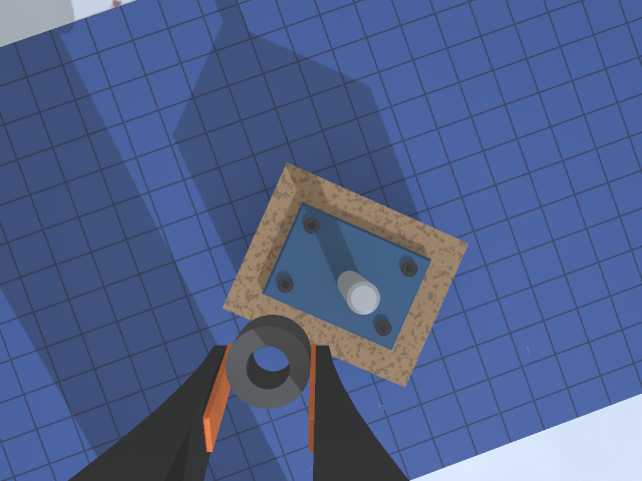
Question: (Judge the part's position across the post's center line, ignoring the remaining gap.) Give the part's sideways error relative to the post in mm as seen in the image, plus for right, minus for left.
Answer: -19.8 mm
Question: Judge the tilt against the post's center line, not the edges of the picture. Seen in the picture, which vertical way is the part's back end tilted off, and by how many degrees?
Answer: Down, 4°
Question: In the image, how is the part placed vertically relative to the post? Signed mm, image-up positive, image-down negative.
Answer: -10.0 mm
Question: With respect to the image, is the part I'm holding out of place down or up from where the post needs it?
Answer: down
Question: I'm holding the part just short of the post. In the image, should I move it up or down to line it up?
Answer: up
